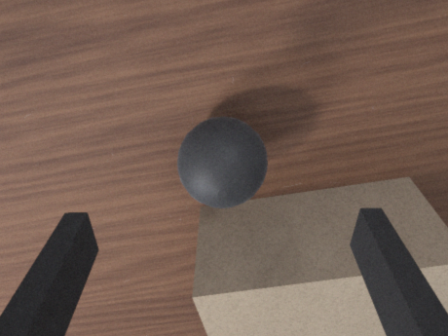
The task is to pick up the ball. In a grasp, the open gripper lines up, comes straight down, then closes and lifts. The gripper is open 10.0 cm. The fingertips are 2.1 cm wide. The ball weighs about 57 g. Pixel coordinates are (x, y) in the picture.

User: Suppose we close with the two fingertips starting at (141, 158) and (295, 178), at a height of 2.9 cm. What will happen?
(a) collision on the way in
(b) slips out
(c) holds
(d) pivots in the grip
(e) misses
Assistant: c
